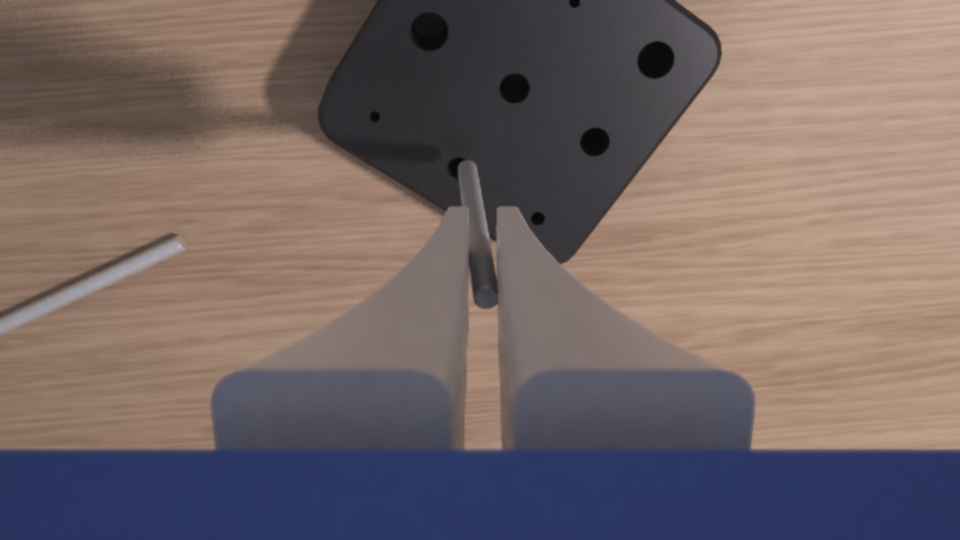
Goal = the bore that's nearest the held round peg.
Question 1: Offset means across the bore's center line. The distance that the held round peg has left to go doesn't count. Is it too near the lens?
Yes
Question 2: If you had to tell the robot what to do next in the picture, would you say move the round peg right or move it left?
I'd say move it left.
